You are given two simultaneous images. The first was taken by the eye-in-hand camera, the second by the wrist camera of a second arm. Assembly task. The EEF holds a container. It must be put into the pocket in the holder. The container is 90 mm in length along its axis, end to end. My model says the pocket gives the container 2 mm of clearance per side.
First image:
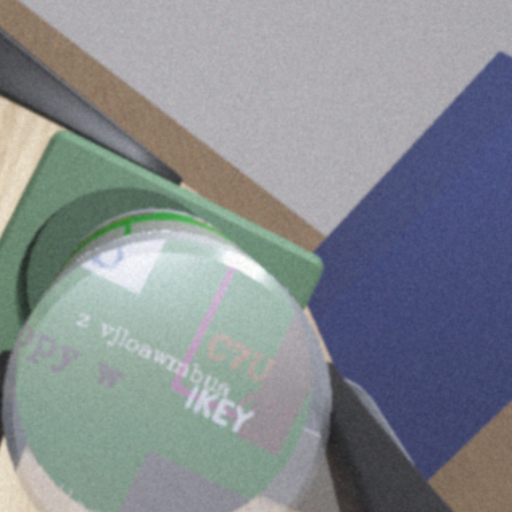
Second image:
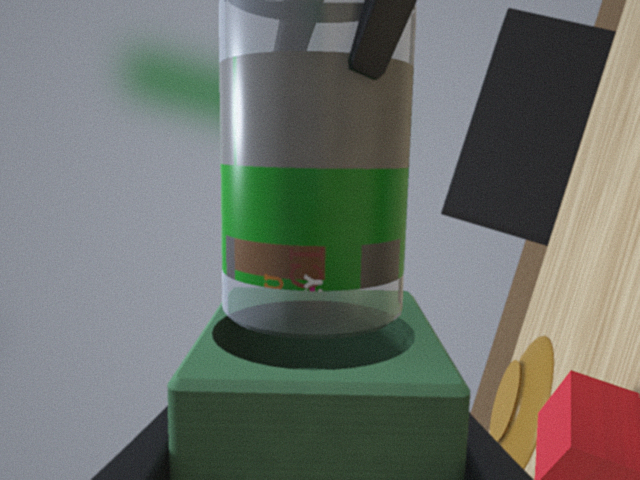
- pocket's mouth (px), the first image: [123, 295]
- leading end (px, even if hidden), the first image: [155, 310]
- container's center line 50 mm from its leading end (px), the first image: [161, 352]
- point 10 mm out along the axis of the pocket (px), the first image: [123, 301]
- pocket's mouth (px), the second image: [313, 328]
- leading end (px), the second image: [312, 309]
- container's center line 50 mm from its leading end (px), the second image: [315, 146]
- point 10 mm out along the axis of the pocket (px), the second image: [314, 296]
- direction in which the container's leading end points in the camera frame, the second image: [-0.02, 0.99, 0.17]
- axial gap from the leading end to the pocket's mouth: 2.9 mm
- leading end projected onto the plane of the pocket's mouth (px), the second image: [312, 318]
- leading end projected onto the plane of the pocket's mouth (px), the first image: [155, 308]

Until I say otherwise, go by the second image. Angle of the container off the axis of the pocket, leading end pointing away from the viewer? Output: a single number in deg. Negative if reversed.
0

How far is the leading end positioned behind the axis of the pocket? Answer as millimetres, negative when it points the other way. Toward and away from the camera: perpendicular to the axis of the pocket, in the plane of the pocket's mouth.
9.3

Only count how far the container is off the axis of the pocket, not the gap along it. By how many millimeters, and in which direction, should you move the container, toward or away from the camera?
9.3 mm toward the camera

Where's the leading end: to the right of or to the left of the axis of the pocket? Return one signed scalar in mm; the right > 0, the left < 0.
-0.5
